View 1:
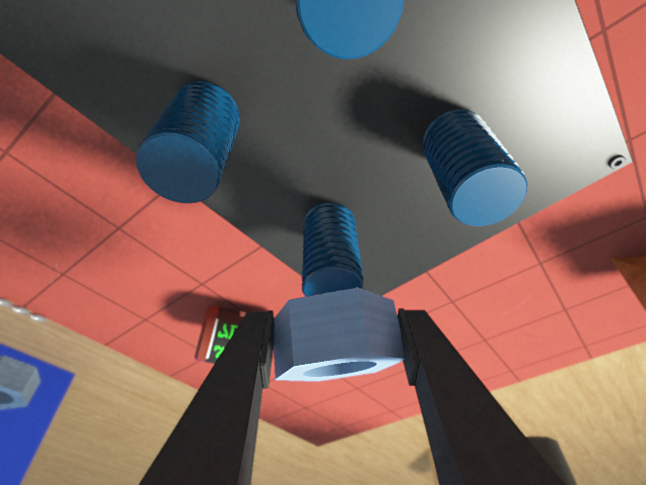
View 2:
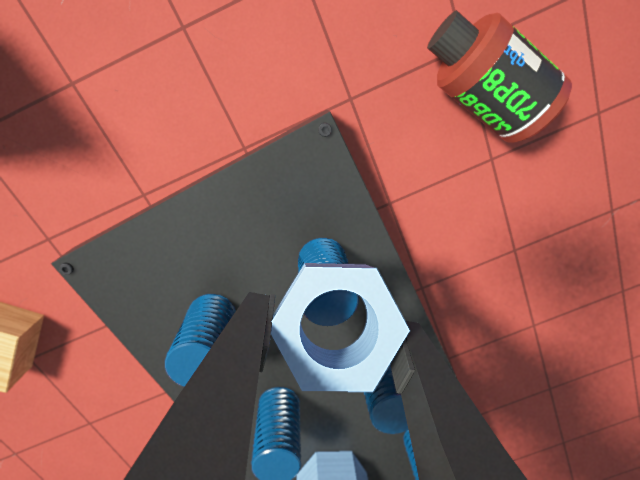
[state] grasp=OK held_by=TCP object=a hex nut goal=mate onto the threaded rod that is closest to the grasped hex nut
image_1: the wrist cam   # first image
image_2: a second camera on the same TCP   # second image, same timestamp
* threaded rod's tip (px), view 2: (329, 302)
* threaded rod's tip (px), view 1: (332, 289)
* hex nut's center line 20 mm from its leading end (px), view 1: (339, 368)
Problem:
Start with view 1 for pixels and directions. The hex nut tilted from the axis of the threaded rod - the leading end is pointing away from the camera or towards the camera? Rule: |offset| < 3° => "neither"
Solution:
towards
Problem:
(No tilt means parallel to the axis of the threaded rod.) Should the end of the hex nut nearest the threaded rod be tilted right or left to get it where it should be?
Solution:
right
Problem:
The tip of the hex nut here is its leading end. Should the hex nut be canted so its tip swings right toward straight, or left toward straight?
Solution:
Right
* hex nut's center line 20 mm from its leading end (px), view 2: (339, 329)
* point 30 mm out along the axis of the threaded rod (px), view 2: (337, 351)
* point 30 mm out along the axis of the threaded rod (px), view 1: (336, 361)
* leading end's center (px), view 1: (331, 310)
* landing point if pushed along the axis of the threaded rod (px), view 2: (331, 302)
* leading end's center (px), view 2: (333, 316)
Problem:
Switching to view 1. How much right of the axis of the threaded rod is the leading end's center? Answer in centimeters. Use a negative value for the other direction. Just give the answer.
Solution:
-0.1
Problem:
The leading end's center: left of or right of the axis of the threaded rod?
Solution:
left
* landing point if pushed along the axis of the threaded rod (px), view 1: (330, 289)
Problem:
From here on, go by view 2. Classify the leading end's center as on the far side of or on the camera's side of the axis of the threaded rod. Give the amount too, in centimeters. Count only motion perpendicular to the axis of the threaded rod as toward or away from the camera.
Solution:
0.0 cm
